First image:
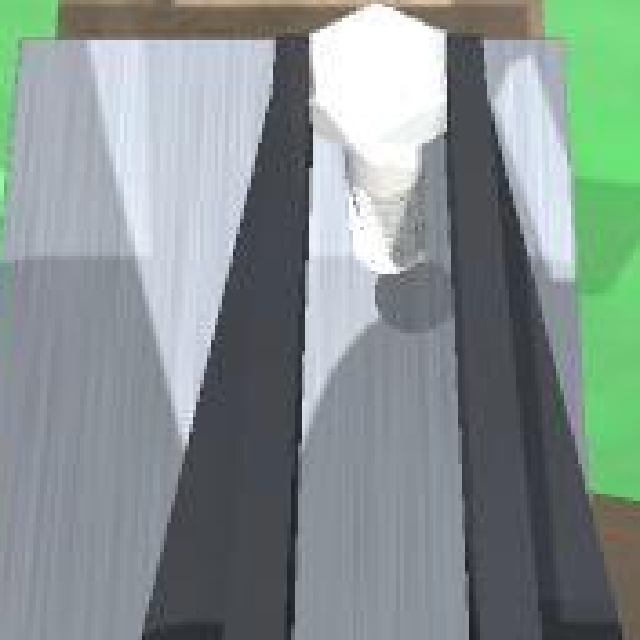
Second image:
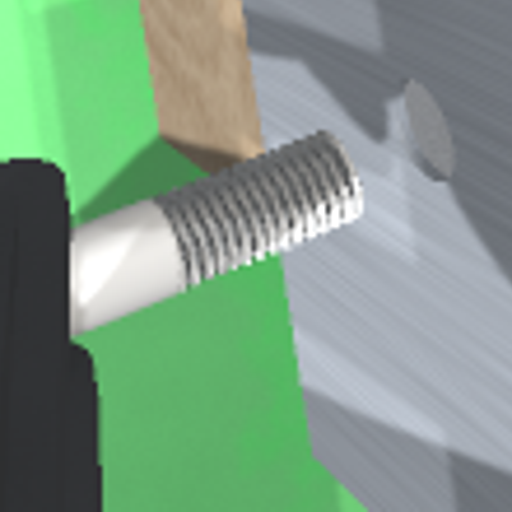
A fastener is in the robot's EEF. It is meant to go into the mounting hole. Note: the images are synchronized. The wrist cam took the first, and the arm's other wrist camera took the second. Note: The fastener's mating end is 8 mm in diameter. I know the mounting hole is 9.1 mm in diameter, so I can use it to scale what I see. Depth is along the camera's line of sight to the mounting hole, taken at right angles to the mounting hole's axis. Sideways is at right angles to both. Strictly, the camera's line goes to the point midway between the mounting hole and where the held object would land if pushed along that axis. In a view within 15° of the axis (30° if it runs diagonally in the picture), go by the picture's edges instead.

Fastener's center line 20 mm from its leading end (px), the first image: (383, 154)
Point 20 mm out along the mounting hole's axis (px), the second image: (234, 202)

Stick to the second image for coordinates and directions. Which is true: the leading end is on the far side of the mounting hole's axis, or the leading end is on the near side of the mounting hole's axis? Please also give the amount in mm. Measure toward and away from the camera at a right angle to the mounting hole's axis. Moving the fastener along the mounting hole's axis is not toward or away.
4.3 mm to the far side

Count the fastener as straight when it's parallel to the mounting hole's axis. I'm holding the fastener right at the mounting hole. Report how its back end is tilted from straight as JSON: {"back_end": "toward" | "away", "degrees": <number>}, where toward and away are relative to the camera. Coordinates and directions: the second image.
{"back_end": "away", "degrees": 3.4}

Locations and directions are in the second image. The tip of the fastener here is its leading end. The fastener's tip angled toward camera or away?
toward
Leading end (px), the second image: (340, 173)
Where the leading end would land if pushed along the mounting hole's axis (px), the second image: (405, 148)

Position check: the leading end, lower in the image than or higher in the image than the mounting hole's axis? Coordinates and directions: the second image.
Lower

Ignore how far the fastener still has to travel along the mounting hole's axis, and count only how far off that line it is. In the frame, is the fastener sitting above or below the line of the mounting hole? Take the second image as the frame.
Below
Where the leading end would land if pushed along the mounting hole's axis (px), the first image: (388, 266)
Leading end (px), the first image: (389, 241)
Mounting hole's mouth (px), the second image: (422, 129)
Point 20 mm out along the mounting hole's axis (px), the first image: (418, 223)
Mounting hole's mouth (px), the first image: (414, 294)
